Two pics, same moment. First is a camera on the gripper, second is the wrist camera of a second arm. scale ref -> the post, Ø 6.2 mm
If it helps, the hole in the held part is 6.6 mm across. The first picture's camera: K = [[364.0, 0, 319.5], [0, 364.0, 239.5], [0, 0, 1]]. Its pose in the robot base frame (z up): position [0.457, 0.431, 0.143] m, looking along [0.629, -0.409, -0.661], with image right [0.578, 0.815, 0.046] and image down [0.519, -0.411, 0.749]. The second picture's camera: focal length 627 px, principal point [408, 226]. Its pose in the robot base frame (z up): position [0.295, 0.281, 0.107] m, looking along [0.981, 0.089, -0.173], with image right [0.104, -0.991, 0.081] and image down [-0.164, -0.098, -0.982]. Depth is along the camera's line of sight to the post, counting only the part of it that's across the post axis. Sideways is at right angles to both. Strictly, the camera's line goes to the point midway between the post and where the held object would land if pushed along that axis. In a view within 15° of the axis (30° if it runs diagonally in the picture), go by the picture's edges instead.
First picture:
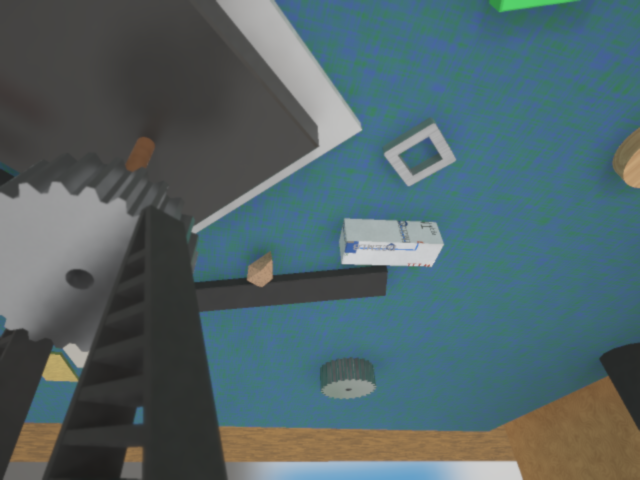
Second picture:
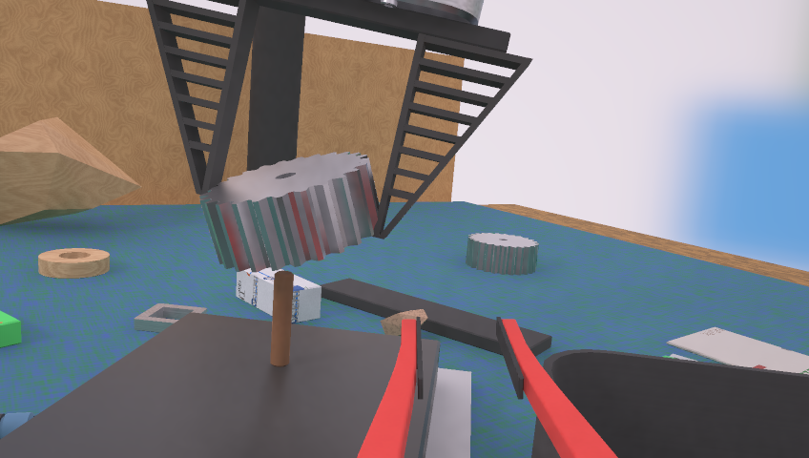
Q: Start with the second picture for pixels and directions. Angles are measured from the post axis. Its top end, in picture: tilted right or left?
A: left
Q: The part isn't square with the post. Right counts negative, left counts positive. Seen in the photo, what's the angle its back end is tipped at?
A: 17°
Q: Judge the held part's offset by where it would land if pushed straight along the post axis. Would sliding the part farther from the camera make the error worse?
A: Yes
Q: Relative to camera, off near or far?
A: Far
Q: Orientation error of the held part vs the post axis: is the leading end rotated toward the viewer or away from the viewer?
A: Away
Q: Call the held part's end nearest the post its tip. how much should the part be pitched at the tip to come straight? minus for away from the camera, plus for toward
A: +6°
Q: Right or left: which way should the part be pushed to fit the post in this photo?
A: It should be pushed to the left.
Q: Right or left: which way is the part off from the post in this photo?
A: It's off to the right.
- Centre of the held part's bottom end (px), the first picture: [107, 237]
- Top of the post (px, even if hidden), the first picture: [120, 200]
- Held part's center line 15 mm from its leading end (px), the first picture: [88, 266]
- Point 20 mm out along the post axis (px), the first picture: [97, 248]
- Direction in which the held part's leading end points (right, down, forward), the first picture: [-0.15, -0.52, 0.84]
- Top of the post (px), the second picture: [284, 272]
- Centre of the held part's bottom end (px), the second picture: [301, 237]
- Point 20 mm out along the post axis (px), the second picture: [287, 211]
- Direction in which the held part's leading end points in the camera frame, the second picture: [0.19, 0.93, 0.31]
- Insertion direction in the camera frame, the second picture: [-0.08, 0.98, 0.17]
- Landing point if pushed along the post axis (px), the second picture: [299, 272]
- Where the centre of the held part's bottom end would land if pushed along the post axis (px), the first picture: [119, 211]
